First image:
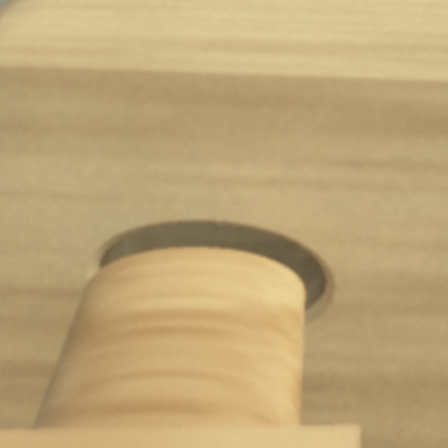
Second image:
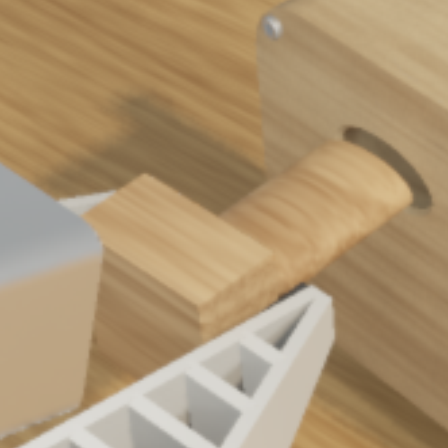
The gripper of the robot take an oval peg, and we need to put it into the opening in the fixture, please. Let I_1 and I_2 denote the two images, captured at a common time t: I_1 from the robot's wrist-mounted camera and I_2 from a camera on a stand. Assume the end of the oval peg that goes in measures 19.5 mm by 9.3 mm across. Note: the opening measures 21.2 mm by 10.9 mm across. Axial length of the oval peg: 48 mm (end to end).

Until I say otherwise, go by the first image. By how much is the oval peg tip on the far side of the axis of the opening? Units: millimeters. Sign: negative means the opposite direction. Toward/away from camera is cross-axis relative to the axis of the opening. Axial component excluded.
0
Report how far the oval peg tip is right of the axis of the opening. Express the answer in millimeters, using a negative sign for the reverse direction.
-1
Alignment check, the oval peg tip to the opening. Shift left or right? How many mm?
1 mm right
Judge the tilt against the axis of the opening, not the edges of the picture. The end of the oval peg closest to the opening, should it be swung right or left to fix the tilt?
It should be swung right.
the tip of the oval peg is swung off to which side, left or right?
left
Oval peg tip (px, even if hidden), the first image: (195, 289)
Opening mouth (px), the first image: (210, 281)
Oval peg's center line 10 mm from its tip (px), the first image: (180, 361)
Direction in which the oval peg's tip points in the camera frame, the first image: [-0.02, -0.31, 0.95]
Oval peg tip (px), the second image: (368, 171)
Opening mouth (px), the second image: (382, 170)
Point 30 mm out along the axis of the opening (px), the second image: (236, 259)
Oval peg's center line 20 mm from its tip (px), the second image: (279, 235)
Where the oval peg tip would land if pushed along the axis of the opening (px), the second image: (378, 165)
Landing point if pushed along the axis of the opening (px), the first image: (200, 275)
